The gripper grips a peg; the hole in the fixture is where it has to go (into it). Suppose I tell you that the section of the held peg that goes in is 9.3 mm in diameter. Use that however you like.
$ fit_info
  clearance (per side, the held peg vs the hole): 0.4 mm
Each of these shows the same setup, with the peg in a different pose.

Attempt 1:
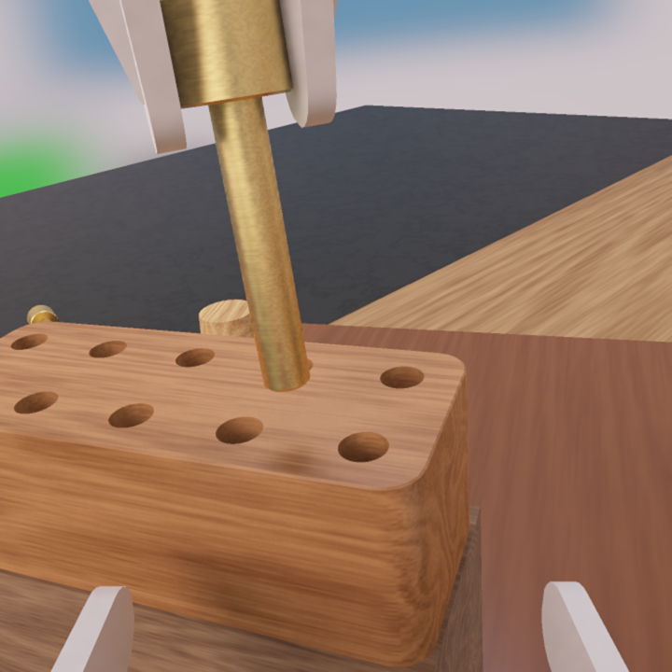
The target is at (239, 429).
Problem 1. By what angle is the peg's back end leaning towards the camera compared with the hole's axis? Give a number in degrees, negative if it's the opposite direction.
-6
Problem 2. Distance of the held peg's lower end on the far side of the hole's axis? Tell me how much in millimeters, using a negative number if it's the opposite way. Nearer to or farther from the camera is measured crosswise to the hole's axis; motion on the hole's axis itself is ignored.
-5.7
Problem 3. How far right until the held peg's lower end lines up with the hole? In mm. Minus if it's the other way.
-11.2
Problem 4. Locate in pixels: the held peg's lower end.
(287, 383)
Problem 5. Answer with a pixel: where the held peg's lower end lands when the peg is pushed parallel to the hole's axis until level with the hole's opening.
(295, 434)
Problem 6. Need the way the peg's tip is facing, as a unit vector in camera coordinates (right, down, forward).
[0.14, 0.93, 0.35]

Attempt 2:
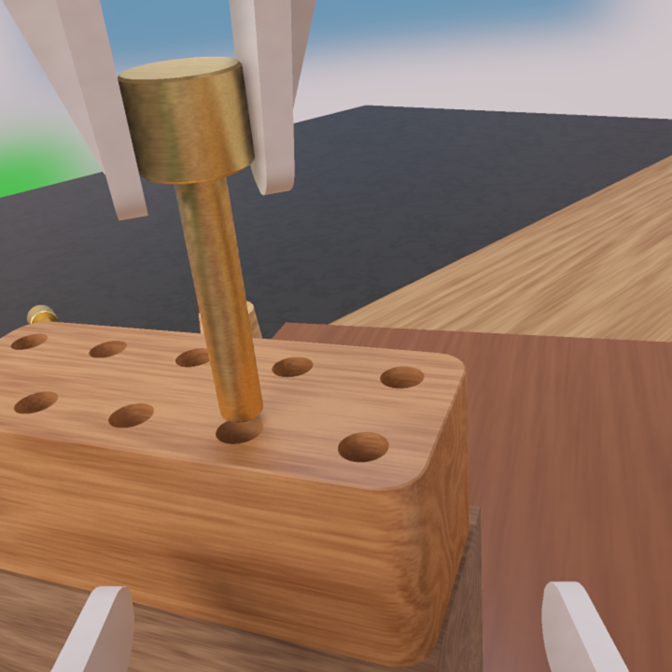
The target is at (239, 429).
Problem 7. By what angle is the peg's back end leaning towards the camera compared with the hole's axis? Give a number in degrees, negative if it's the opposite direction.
4
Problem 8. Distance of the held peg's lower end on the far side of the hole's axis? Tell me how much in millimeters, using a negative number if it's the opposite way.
3.9
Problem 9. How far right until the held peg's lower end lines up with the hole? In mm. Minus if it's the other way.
-1.3
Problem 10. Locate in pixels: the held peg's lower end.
(242, 411)
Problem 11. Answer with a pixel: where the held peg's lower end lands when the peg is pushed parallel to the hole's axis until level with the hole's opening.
(243, 419)
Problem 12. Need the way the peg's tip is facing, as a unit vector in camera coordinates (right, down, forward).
[0.08, 0.86, 0.50]

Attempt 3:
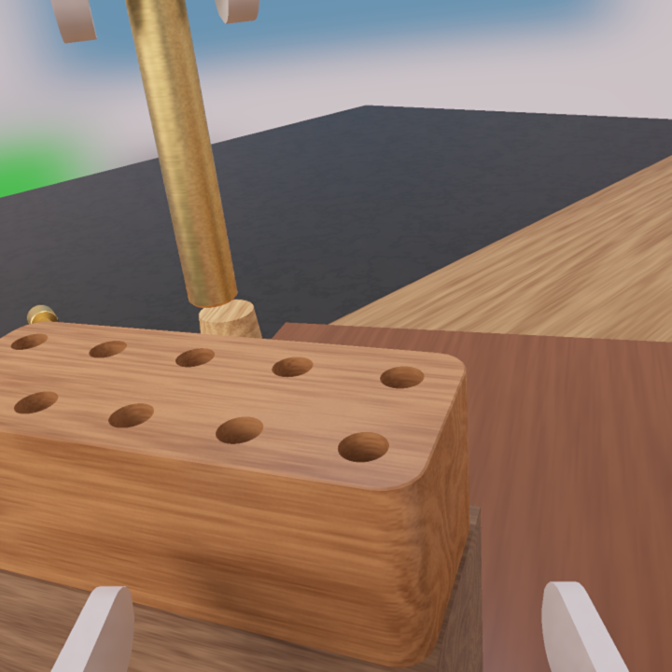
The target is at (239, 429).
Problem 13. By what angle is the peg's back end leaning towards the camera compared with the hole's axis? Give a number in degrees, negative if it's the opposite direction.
0
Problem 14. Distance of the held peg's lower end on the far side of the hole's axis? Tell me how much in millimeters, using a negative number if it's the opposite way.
0.0
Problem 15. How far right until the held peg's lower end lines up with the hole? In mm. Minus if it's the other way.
0.0
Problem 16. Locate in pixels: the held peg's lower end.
(213, 299)
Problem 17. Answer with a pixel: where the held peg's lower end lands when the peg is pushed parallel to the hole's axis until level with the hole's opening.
(239, 429)
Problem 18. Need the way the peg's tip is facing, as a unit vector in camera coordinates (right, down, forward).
[0.10, 0.89, 0.44]

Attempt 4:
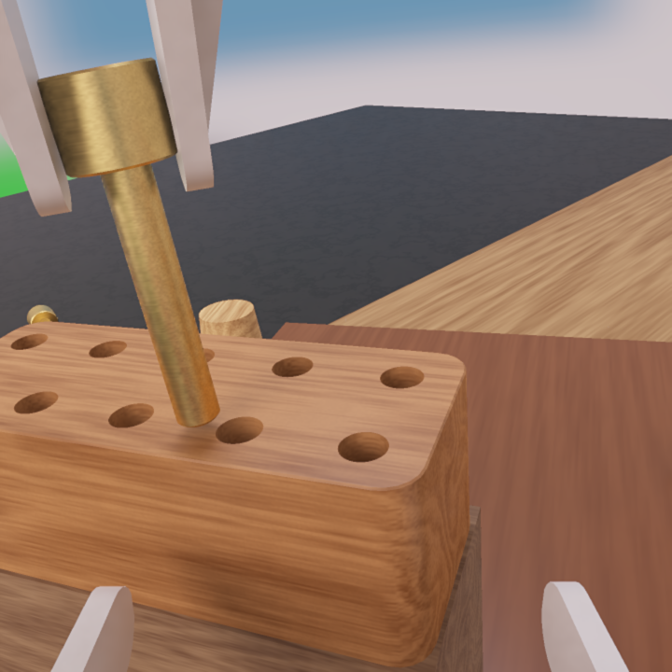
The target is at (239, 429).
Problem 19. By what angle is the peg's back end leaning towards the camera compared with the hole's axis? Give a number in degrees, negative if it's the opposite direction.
-4
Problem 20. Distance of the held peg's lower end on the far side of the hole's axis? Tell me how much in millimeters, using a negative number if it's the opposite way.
3.5
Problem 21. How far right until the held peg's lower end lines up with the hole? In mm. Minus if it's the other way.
7.6
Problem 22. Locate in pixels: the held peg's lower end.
(199, 417)
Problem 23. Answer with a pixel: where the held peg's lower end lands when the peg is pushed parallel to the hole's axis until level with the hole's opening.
(202, 429)
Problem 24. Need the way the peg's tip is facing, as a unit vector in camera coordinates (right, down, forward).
[0.18, 0.90, 0.39]

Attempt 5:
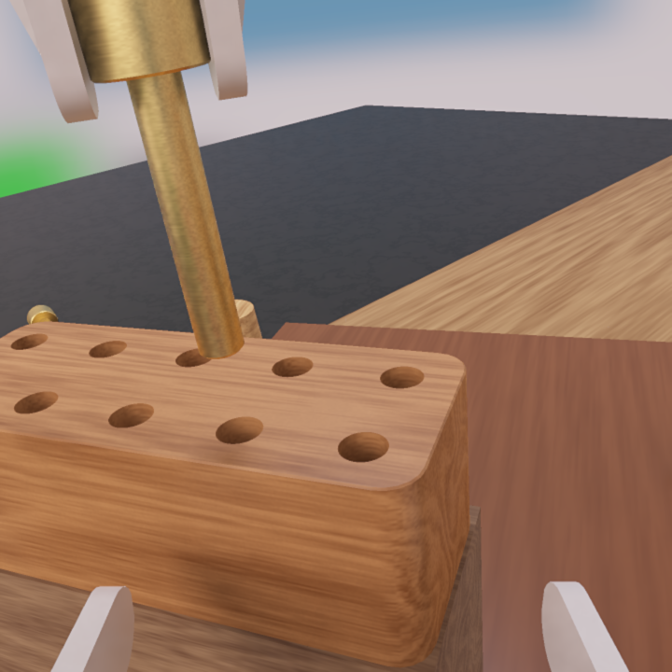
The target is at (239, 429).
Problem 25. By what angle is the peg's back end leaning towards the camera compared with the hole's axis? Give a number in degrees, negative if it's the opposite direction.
0
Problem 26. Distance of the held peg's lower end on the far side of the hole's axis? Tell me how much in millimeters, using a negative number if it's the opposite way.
2.7
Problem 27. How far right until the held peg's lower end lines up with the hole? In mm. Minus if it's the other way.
0.2
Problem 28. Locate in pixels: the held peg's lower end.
(222, 349)
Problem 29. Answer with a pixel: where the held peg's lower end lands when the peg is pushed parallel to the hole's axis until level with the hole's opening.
(237, 423)
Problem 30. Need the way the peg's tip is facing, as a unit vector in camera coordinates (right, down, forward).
[0.15, 0.88, 0.45]

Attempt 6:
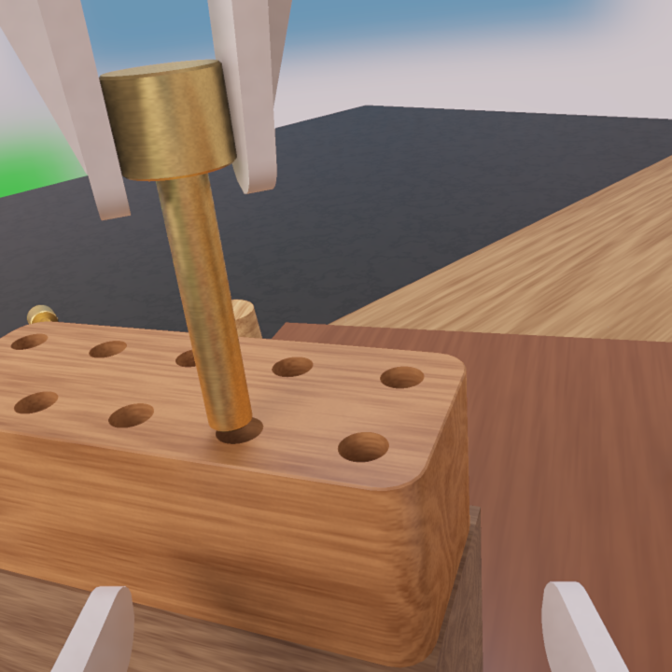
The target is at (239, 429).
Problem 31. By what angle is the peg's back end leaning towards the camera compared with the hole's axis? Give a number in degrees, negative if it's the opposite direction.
0
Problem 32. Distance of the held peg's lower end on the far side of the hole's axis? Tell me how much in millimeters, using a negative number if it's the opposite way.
0.7
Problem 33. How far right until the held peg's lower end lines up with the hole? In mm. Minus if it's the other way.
1.4
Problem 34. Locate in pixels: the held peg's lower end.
(231, 421)
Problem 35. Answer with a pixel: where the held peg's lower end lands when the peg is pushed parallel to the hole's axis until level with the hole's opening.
(232, 429)
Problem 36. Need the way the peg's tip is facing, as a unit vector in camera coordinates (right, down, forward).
[0.10, 0.89, 0.44]

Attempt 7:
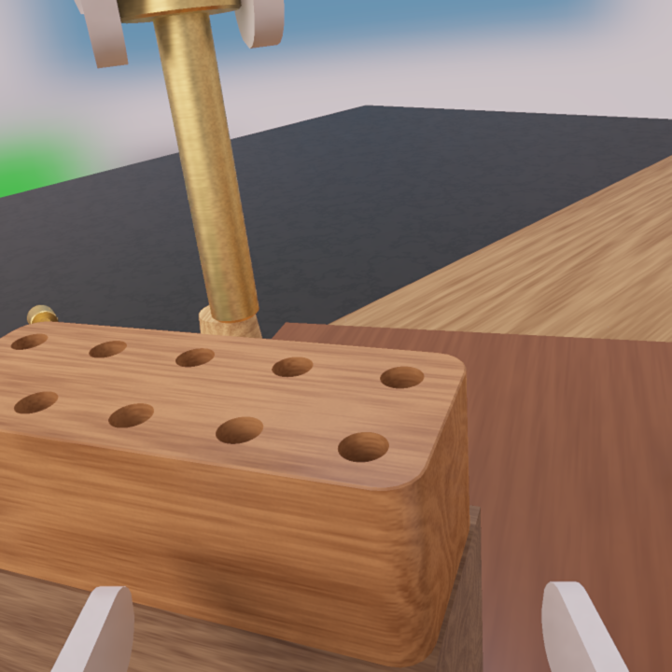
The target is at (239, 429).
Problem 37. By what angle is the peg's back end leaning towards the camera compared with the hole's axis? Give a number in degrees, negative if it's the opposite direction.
-3
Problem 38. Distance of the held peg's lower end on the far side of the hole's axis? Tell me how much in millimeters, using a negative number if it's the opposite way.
0.2
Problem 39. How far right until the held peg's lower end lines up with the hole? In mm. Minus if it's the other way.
-3.6
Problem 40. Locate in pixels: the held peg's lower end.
(236, 315)
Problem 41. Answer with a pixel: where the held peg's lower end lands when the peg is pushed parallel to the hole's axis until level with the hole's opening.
(256, 425)
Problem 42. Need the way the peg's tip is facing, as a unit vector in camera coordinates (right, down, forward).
[0.11, 0.91, 0.39]

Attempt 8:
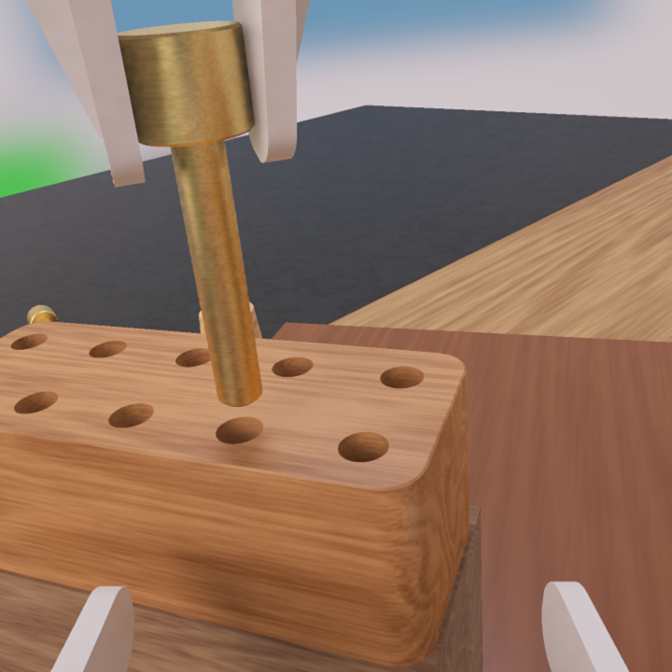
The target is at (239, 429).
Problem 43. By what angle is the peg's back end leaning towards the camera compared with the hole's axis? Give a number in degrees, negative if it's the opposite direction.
2
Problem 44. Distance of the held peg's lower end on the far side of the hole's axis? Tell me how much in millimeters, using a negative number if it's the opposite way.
0.3
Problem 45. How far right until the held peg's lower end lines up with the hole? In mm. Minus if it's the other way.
-1.6
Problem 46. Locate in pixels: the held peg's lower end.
(240, 396)
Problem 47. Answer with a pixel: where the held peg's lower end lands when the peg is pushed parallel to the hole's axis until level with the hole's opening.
(246, 427)
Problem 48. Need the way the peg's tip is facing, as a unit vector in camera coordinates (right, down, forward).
[0.08, 0.88, 0.47]
